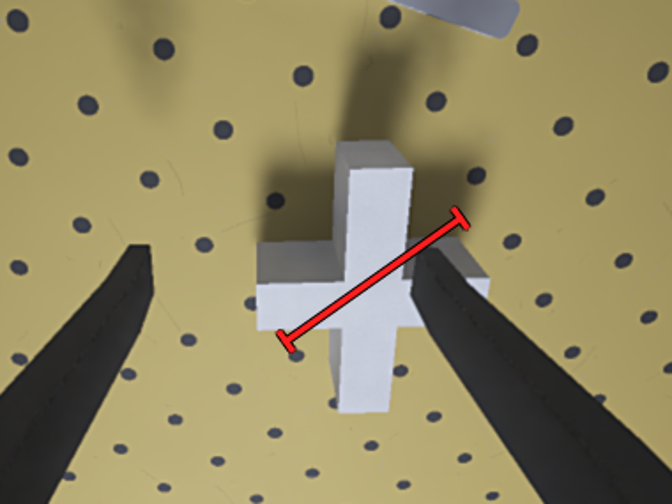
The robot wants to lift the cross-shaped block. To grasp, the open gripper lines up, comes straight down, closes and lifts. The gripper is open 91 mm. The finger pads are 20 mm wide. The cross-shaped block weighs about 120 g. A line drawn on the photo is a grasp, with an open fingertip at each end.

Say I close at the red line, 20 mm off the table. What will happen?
It's held firmly, and lifts cleanly.
